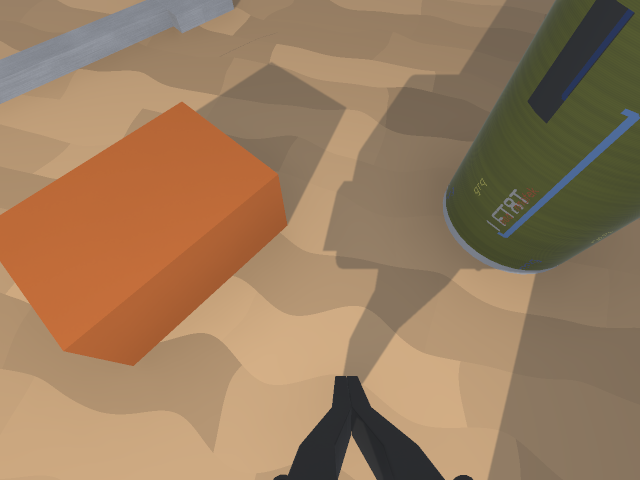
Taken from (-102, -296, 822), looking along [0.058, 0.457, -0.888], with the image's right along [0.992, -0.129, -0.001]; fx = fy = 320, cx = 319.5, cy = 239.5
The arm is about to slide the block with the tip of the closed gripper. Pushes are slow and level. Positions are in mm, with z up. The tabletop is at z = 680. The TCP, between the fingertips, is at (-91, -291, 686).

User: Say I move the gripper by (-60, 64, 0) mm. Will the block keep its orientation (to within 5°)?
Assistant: Yes
